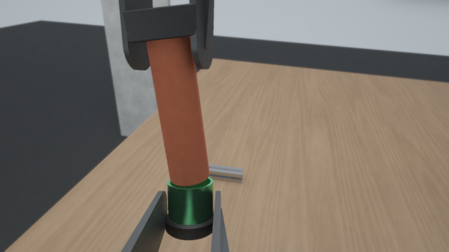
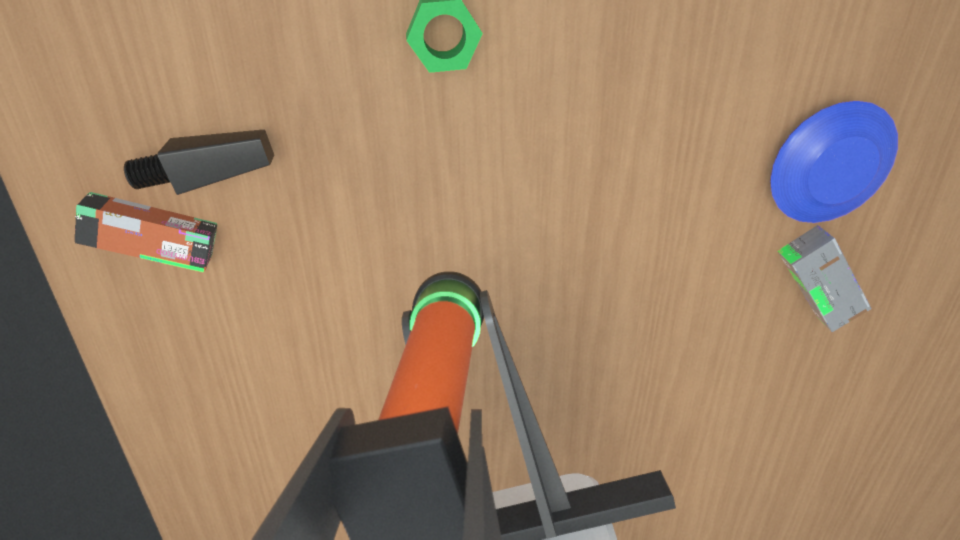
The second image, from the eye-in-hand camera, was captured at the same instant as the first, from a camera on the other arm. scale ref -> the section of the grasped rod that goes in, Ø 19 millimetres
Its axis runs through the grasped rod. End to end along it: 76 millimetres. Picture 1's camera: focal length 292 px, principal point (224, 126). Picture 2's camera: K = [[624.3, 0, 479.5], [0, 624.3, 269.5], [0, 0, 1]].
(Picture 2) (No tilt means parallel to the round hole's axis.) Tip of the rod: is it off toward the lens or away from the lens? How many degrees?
Toward the lens, 10.5°
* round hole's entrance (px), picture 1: (190, 181)
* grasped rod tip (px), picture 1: (190, 178)
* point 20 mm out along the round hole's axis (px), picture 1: (189, 140)
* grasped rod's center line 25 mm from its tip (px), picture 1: (182, 128)
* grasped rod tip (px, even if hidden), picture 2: (444, 327)
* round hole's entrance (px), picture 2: (445, 325)
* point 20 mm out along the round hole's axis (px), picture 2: (440, 347)
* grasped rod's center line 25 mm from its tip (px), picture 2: (433, 369)
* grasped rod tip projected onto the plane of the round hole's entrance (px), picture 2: (445, 325)
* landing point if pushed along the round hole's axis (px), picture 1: (190, 181)
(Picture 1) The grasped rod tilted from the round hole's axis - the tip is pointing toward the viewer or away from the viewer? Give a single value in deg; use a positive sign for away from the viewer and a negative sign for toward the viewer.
7.9
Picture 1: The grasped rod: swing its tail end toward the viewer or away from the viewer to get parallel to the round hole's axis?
away
